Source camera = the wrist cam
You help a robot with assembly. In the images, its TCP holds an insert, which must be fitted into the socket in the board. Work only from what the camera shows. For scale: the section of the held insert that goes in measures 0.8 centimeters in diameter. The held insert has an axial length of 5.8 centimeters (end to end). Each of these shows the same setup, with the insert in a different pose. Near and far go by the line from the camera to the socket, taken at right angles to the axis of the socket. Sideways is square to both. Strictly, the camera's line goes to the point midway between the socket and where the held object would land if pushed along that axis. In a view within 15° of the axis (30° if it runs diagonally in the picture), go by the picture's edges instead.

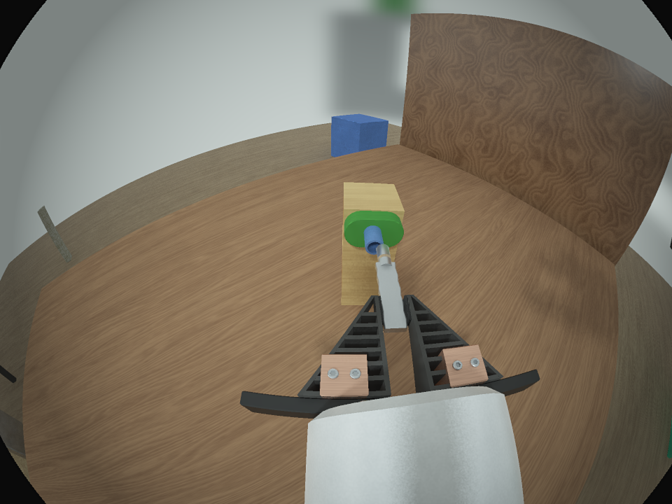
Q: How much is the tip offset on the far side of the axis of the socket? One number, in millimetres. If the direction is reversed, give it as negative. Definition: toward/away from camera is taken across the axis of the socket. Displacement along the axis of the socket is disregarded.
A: 1.1
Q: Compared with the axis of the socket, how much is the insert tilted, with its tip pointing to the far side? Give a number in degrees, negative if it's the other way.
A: 0
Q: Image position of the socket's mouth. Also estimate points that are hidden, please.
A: [374, 247]

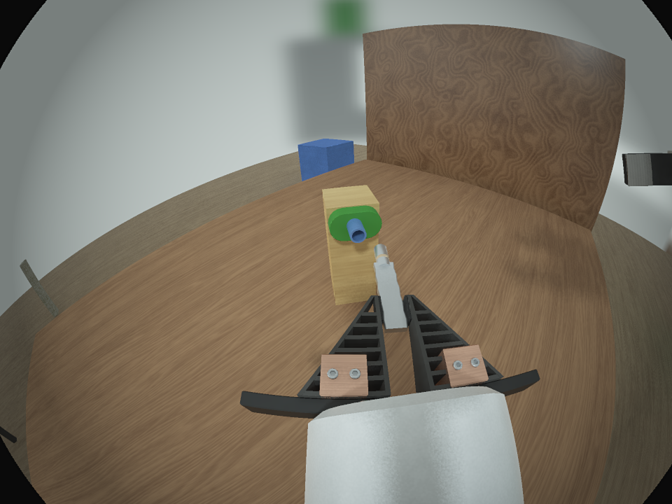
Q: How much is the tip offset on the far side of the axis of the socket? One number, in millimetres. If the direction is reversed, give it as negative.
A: -0.4
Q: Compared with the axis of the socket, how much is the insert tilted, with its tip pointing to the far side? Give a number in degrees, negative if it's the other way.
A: -3
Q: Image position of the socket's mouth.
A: [358, 235]

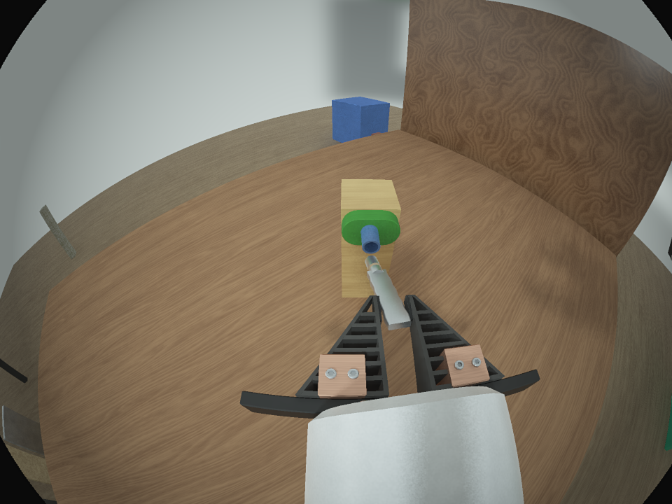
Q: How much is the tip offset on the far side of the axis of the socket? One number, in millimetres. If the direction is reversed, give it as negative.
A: 5.5
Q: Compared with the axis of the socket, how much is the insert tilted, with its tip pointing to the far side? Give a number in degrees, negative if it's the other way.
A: 15
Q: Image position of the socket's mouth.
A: [371, 247]

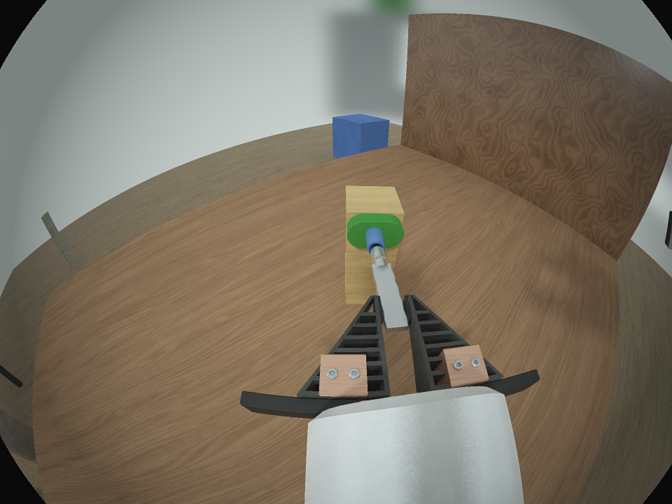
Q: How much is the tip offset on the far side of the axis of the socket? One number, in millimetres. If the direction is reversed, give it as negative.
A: -3.8
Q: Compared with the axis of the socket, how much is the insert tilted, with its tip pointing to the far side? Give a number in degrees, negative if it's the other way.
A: 2
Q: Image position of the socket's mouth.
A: [376, 248]

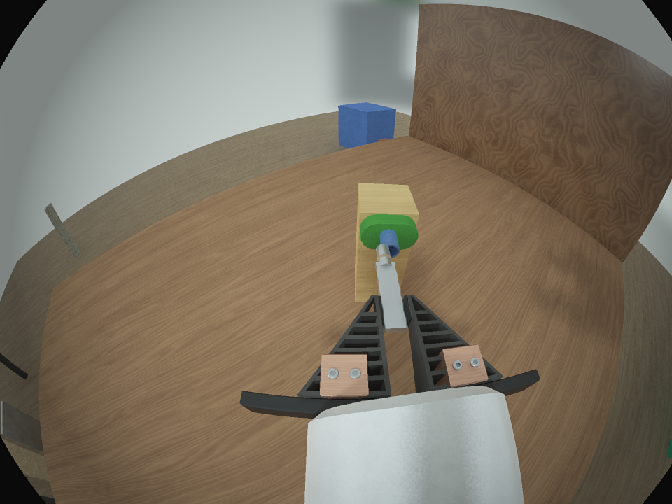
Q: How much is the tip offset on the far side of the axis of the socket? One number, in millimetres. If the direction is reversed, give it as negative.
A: -5.2
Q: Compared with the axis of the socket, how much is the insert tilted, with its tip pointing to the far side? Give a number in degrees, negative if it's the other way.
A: 3
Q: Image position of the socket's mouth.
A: [390, 251]

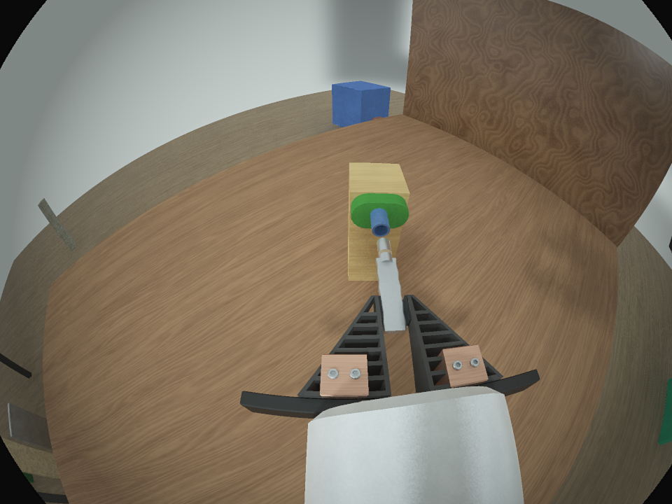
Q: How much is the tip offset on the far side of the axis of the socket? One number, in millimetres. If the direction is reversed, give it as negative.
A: -1.6
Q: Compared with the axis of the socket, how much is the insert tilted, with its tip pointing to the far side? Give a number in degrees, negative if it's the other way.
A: 0
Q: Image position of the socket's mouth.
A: [381, 230]

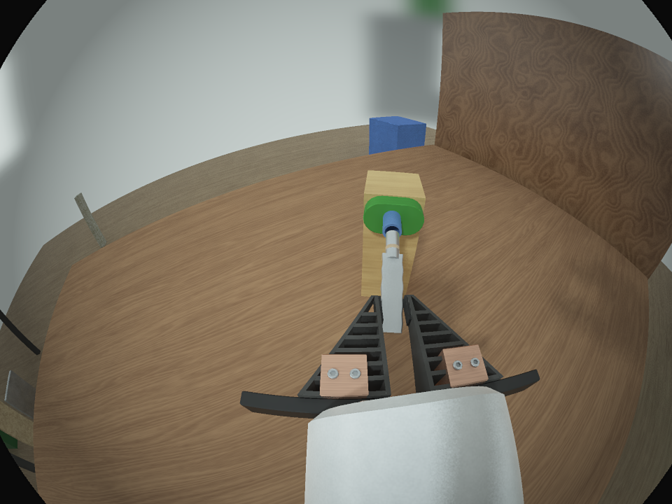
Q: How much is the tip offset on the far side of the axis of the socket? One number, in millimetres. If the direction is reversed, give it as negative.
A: -2.1
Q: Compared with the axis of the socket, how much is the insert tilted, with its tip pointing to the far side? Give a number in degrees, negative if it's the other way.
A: -19
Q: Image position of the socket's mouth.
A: [392, 232]

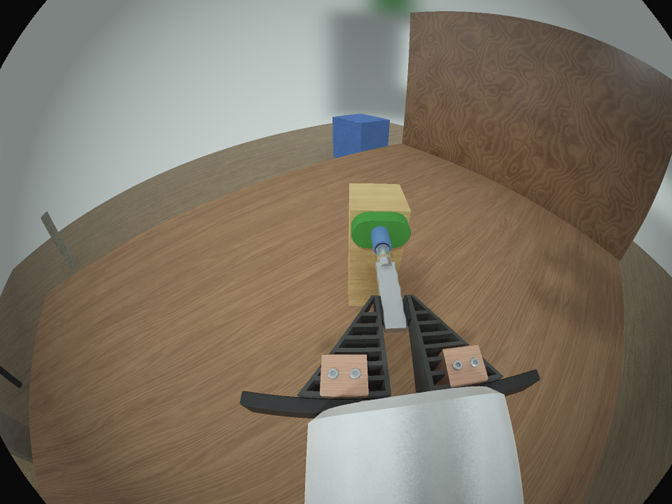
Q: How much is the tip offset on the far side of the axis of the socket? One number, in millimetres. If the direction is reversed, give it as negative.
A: 0.0
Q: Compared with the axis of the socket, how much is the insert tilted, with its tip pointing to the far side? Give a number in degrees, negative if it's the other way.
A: 0
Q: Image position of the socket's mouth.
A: [382, 248]
